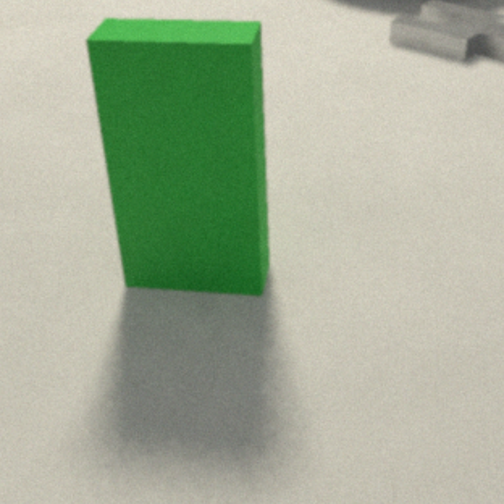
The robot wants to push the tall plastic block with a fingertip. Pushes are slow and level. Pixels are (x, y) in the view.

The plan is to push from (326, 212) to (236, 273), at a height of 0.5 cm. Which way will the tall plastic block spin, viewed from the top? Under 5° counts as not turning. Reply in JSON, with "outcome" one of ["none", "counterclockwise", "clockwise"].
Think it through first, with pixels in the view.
In the view, it goes mostly left.
The center of mass is at (187, 164). Projected to the push's height, it's at (197, 262).
The push's line passes below the center of mass.
Pushing left, below the center of mass, turns it clockwise.
Answer: {"outcome": "clockwise"}
